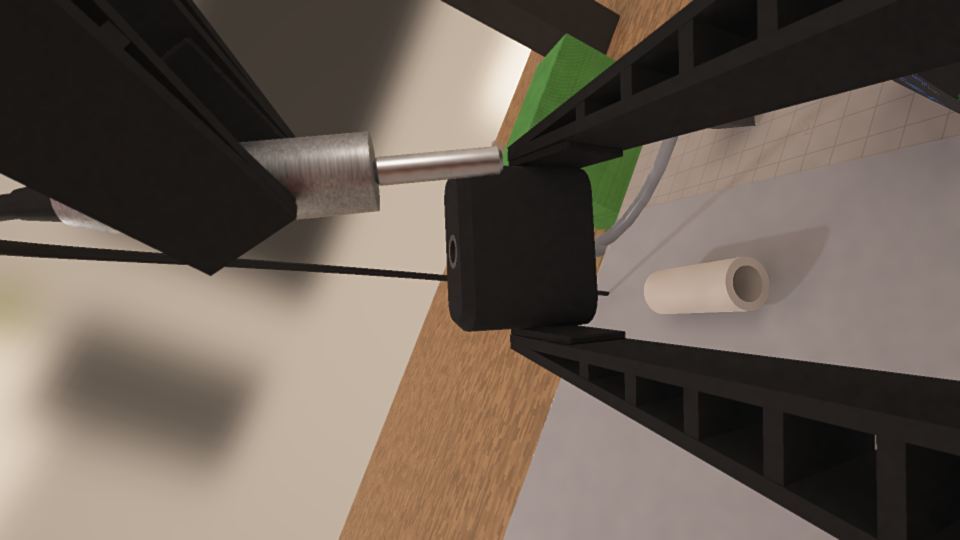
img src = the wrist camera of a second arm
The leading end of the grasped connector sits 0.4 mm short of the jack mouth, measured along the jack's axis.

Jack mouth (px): (452, 251)
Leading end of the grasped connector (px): (501, 160)
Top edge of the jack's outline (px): (452, 240)
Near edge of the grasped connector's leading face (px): (503, 159)
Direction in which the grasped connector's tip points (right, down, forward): [0.99, -0.11, 0.09]
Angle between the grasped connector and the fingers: 61.9 degrees
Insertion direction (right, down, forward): [0.96, -0.03, 0.27]
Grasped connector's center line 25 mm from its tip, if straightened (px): (318, 153)
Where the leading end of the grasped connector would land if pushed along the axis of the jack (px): (504, 160)
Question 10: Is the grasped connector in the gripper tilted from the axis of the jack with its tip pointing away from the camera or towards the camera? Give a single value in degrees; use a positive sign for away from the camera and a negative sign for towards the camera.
-10.3
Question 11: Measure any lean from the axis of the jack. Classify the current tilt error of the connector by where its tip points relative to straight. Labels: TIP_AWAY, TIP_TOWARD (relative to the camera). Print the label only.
TIP_TOWARD
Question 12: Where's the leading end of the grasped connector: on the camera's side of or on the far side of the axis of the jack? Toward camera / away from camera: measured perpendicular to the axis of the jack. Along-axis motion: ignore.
Camera's side
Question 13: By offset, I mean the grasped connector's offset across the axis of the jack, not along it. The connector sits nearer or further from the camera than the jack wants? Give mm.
Nearer, 30.5 mm.
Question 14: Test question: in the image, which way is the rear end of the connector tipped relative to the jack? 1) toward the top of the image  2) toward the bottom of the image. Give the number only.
2
